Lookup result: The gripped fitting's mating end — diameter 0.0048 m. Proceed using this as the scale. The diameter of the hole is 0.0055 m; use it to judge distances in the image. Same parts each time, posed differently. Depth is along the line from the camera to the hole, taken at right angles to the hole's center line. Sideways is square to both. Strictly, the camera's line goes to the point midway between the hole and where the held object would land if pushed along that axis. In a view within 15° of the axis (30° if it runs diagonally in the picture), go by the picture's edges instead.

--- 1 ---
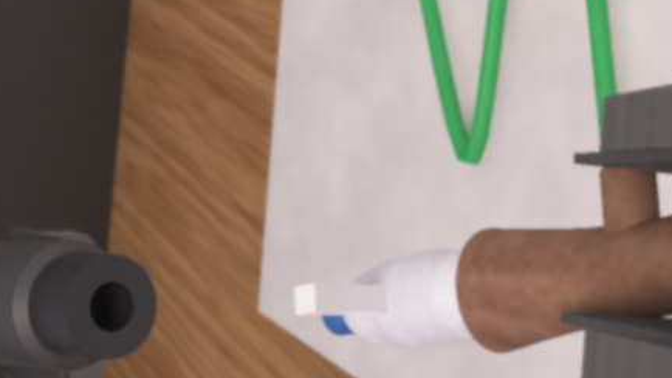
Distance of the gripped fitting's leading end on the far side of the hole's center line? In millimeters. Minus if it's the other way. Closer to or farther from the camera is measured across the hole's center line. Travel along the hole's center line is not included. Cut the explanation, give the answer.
9.6

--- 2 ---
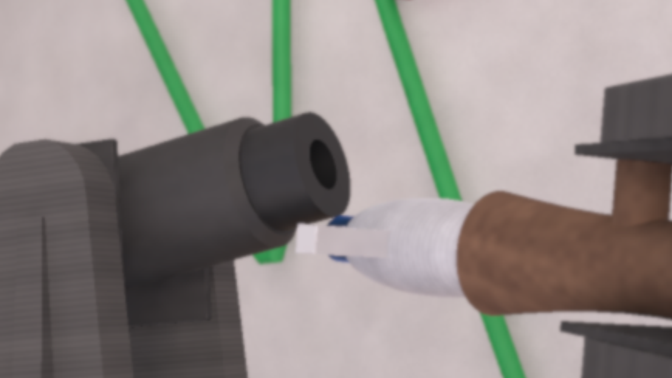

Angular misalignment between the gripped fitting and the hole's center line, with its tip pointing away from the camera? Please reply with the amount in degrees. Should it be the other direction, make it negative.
22

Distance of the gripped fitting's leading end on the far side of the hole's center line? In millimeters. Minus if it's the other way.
-3.5

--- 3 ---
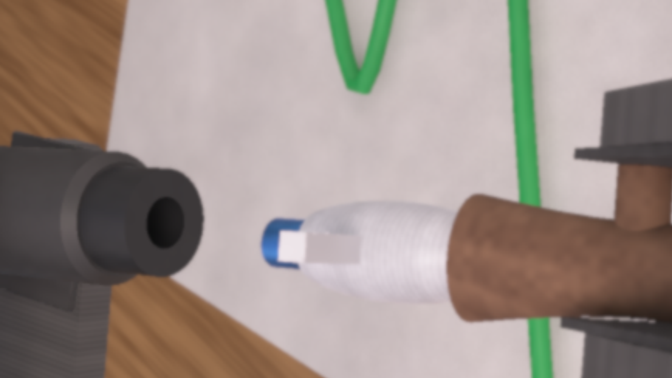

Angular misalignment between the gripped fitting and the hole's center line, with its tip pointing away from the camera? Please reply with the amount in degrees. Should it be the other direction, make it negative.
-6

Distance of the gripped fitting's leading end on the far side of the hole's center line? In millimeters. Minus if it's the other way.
-3.2

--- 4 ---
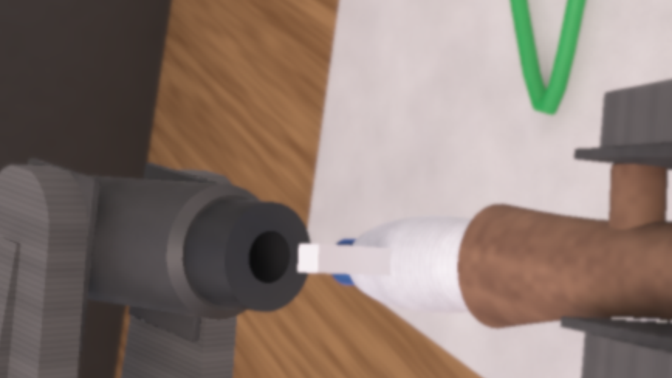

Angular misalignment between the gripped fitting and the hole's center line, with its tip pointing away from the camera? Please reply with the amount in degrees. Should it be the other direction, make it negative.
2

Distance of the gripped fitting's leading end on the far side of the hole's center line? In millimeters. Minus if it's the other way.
5.1

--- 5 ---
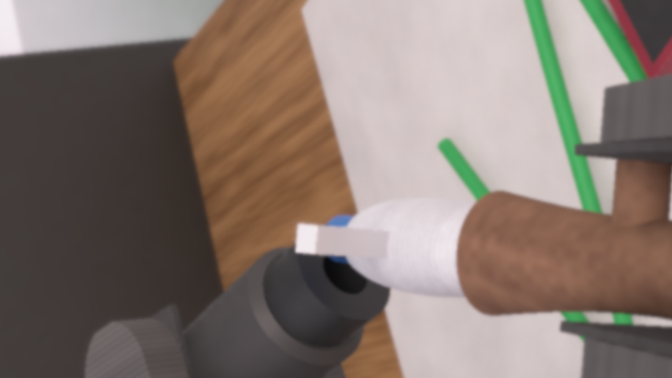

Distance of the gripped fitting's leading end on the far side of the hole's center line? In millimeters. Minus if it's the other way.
-0.7

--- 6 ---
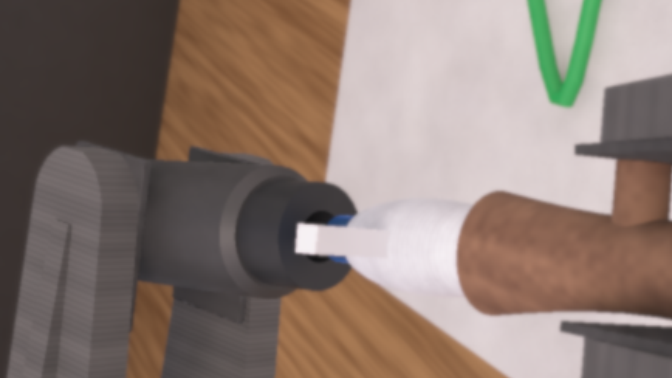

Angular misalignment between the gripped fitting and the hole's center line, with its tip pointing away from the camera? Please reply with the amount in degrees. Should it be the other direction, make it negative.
0

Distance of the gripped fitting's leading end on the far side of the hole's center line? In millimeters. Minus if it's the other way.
0.0
